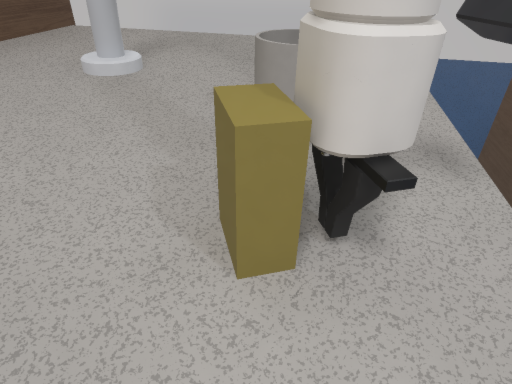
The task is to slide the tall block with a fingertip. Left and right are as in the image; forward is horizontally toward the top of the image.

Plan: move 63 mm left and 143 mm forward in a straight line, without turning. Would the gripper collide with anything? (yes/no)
yes
